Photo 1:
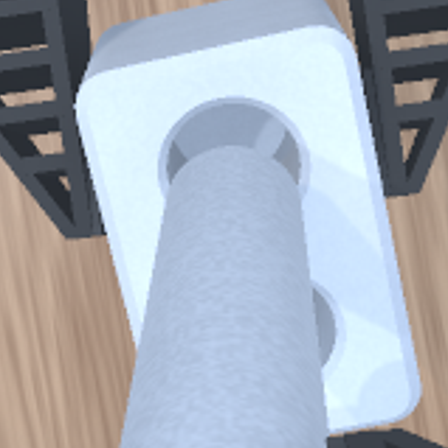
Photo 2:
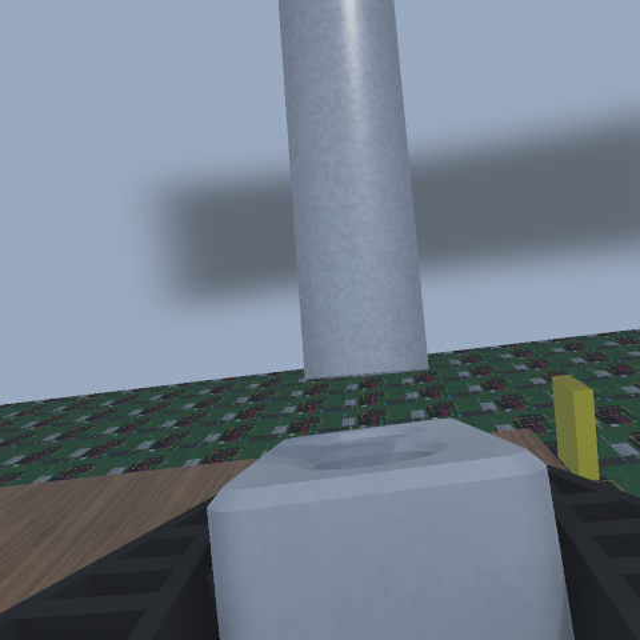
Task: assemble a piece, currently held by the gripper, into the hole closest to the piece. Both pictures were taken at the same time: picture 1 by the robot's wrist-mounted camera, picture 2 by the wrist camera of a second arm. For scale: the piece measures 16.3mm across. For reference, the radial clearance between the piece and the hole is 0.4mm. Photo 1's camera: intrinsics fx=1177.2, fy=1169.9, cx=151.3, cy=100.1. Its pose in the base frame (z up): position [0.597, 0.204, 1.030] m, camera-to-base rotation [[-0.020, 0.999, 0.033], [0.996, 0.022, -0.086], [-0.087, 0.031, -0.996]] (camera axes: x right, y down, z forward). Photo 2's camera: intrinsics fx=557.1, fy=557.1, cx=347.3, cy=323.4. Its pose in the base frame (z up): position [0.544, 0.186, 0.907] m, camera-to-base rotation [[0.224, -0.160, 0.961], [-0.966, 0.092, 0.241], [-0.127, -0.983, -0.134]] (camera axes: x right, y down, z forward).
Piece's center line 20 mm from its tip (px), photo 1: (230, 281)
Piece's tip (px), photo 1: (233, 210)
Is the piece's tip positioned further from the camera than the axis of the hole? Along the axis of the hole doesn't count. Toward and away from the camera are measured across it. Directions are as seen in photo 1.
Yes
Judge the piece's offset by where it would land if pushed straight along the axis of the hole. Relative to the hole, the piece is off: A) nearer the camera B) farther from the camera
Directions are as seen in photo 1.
B
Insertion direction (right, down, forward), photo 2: [0.13, 0.99, -0.10]
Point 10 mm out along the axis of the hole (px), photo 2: (360, 375)
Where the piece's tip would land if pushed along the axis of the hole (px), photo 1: (230, 182)
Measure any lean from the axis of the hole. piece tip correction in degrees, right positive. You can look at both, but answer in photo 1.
-3
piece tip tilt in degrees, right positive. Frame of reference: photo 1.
3
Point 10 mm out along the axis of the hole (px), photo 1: (236, 196)
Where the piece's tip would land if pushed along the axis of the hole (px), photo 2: (376, 451)
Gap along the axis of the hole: 10 mm
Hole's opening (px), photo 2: (371, 454)
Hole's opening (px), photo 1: (234, 170)
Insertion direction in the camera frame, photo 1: [0.03, -0.26, 0.97]
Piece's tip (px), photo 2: (366, 374)
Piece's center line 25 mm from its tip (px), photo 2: (351, 191)
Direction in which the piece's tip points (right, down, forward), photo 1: [0.08, -0.28, 0.96]
